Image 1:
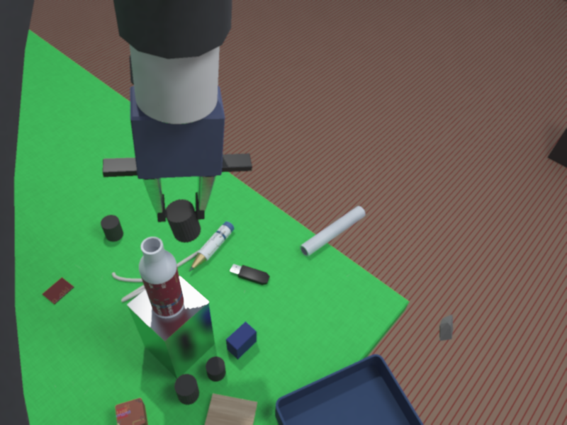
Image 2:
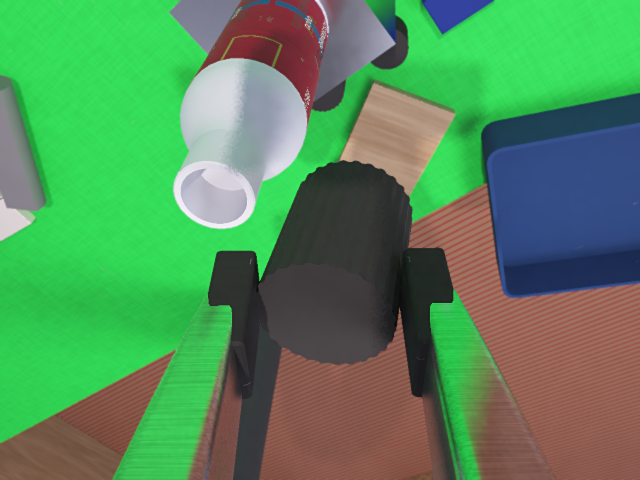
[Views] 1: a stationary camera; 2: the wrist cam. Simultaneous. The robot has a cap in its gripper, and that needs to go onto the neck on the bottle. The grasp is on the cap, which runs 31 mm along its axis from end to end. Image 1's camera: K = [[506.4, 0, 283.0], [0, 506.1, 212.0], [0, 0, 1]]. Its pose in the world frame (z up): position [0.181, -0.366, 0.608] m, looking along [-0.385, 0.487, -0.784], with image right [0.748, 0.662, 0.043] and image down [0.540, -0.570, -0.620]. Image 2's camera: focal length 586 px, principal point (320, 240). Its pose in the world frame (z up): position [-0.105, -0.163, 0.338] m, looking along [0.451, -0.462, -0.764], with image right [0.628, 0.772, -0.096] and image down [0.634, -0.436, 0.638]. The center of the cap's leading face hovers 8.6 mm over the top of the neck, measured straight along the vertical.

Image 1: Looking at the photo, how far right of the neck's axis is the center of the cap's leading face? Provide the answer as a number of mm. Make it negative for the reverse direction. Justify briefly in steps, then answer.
Leading end at (187, 231), neck at (151, 245)
Gap along the axis ≈ 8.6 mm
Pushed straight on, it lands at (188, 236)
Its miss has a component of 37.5 px right
Scale that way ≈ 1.14 px/mm
Offset = 37.5 / 1.14 = 32.9 mm
So: 32.9
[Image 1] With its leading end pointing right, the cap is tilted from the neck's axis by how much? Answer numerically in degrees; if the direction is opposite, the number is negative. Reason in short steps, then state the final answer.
Leading end at (187, 231)
30 mm back along its center line: (179, 211)
If it were straight, that would be at (183, 210)
The difference has a component of 4.0 px left
At about 1.2 px/mm, that's 4.0 / 1.2 = 3.3 mm
Its tail end leans asin(3.3 / 30) = 6° that way, so its leading end points right
So: 6
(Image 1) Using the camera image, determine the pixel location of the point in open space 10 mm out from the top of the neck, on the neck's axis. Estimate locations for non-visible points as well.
(149, 238)
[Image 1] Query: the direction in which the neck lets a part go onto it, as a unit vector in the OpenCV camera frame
[-0.04, 0.62, 0.78]
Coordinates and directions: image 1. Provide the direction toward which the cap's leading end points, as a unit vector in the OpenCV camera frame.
[0.07, 0.60, 0.80]
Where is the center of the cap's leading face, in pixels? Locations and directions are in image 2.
(353, 211)
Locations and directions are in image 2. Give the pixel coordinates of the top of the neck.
(213, 197)
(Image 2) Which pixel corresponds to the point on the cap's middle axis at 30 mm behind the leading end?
(324, 314)
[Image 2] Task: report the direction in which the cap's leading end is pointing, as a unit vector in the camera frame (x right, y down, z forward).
[0.21, -0.63, 0.75]
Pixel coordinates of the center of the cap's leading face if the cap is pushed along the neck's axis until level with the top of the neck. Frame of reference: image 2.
(355, 187)
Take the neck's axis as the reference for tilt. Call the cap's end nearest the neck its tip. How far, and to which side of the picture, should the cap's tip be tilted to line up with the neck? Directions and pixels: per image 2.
6° to the left
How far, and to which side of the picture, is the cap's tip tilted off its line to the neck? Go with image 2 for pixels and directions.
6° to the right
